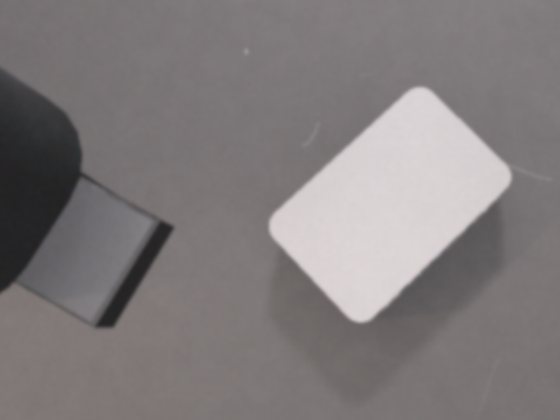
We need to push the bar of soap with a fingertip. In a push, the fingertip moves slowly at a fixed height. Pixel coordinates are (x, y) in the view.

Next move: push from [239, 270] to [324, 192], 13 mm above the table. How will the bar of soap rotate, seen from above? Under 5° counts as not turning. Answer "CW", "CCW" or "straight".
CW
